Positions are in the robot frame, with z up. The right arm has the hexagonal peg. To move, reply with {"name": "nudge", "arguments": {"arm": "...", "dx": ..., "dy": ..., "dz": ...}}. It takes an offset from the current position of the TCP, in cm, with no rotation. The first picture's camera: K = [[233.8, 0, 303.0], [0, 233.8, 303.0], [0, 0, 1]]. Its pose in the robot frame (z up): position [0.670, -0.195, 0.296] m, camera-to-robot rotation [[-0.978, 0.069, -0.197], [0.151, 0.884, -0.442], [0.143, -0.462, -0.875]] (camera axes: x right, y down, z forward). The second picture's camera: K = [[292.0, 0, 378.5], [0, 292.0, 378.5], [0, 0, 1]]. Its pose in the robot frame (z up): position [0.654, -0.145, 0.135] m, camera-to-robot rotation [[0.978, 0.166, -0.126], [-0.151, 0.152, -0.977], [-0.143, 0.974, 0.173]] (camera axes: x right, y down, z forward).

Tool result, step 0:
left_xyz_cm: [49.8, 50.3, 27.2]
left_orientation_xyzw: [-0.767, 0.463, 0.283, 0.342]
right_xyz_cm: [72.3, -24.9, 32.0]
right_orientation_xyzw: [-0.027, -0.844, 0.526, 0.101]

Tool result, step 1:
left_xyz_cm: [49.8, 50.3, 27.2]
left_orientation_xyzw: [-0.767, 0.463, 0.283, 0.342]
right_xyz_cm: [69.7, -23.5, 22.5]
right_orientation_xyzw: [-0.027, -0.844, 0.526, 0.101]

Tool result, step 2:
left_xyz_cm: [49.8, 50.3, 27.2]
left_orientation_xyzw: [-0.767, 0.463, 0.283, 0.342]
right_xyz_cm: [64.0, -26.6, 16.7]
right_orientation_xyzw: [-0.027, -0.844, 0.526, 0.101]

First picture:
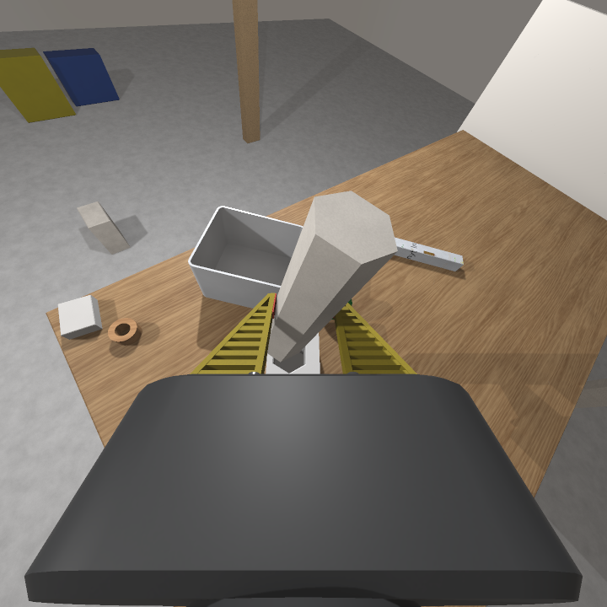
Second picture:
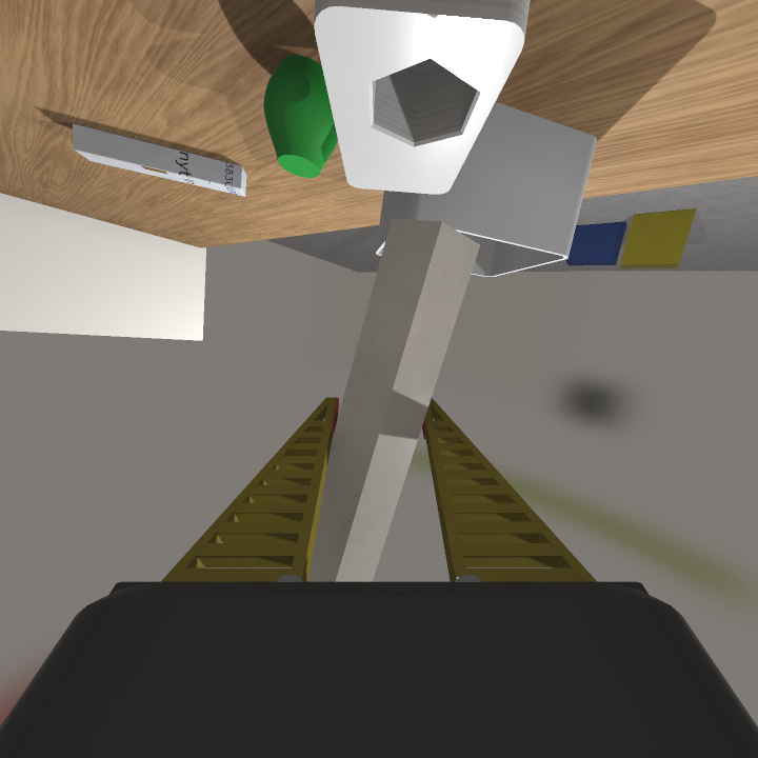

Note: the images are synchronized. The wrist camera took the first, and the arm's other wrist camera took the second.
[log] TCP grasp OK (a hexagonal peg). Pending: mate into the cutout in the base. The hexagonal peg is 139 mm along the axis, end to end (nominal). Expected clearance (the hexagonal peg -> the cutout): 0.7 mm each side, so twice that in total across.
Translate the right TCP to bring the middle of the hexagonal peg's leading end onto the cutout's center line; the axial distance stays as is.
{"name": "nudge", "arguments": {"arm": "right", "dx": -0.8, "dy": 0.1, "dz": 0.1}}
